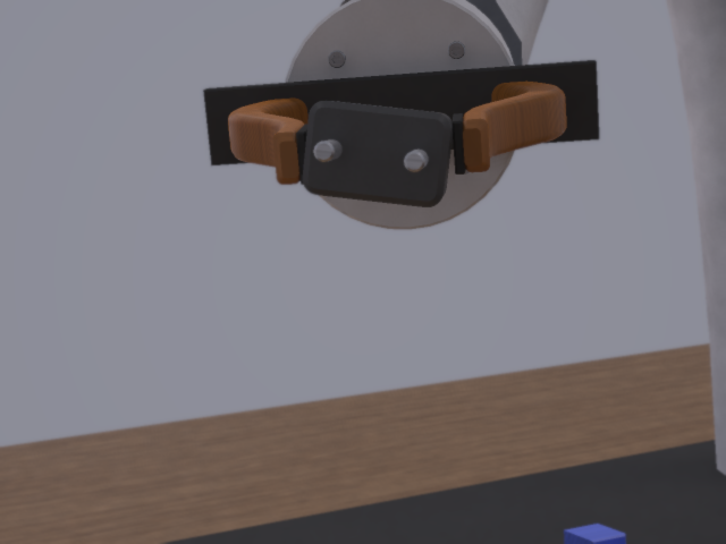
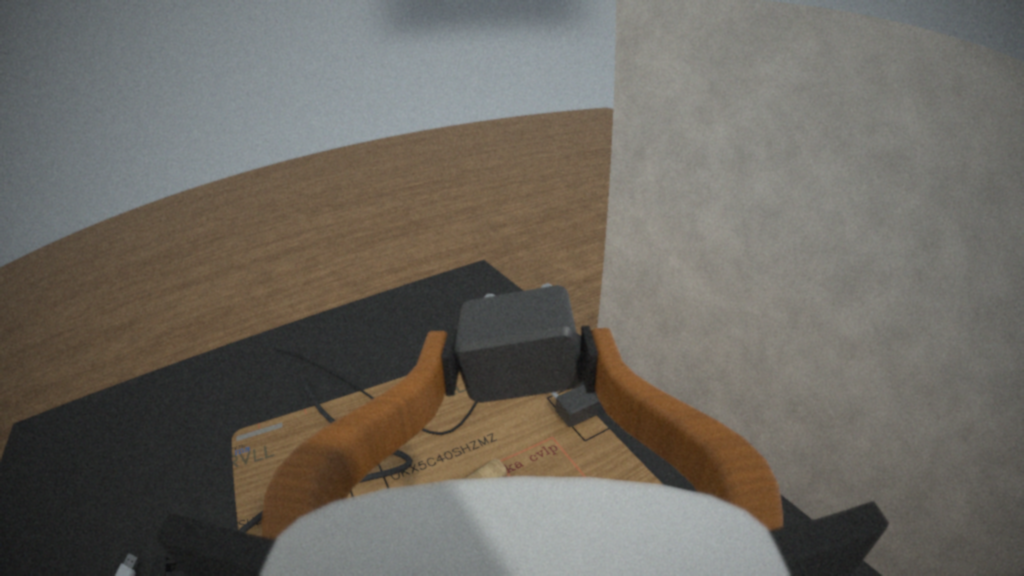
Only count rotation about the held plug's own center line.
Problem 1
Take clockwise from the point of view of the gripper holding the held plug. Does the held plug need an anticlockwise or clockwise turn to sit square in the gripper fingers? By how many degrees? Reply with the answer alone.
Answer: 10° clockwise

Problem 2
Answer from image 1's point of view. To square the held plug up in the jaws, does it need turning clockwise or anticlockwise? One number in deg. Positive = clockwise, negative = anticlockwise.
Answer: -10

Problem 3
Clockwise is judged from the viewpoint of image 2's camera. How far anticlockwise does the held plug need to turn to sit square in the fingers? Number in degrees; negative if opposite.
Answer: -10

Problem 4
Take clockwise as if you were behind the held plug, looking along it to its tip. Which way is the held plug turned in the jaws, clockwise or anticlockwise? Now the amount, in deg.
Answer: 10° anticlockwise
